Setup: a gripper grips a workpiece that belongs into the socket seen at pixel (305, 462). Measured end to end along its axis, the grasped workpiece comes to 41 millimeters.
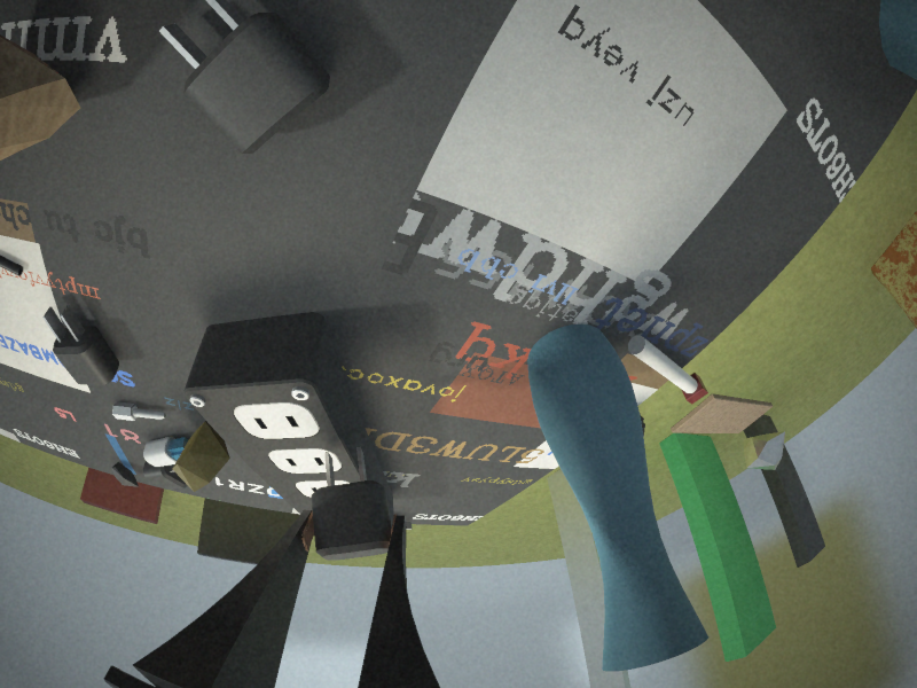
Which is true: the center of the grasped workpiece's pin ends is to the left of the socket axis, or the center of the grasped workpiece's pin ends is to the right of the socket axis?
Right
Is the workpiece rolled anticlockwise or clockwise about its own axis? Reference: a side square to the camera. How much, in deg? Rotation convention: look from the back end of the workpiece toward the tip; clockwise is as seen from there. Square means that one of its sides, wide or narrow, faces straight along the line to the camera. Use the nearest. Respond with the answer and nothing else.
12° anticlockwise
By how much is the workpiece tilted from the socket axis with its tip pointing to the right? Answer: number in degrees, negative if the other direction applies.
-7
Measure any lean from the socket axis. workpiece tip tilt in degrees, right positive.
-7
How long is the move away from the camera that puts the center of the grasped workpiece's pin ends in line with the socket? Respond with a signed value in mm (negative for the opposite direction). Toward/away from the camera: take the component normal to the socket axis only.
+18.5
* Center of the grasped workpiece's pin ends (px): [344, 452]
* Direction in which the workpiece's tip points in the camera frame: [-0.22, -0.76, 0.61]
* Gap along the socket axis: 2.6 mm
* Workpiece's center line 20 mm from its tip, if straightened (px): [343, 500]
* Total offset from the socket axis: 24.3 mm
